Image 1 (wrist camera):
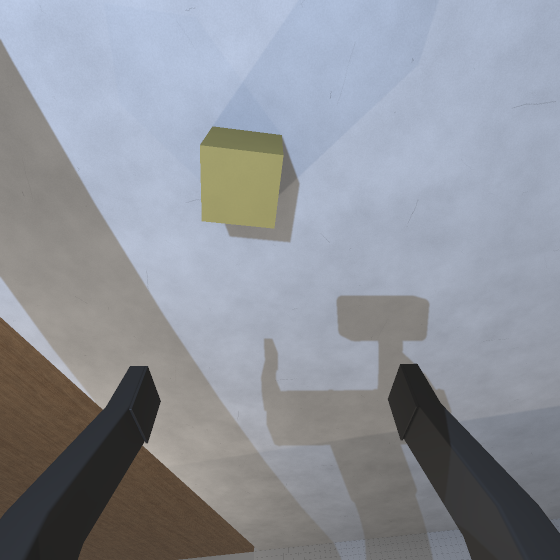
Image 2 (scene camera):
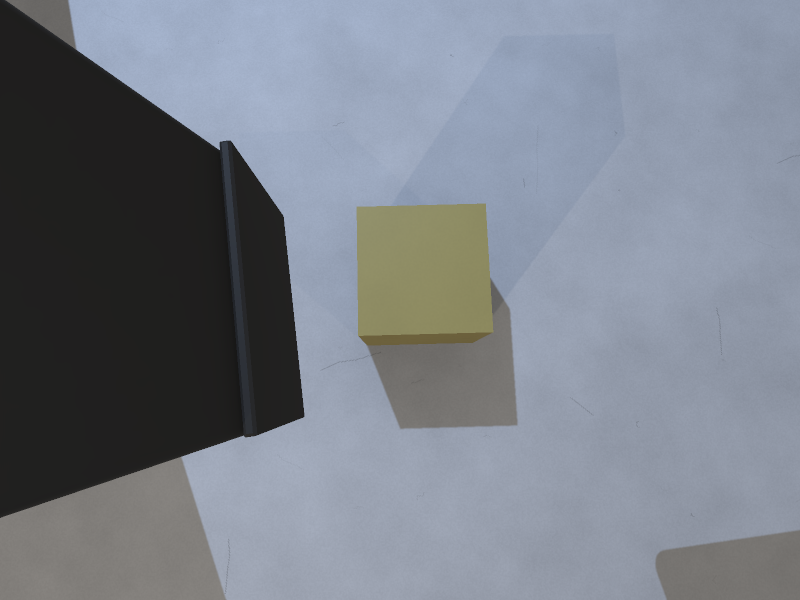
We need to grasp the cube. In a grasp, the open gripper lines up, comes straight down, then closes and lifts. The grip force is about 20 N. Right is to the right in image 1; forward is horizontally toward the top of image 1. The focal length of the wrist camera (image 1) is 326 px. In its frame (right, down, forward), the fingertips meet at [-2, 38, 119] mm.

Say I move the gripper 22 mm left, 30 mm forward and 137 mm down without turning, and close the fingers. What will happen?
It's held firmly, and lifts cleanly.
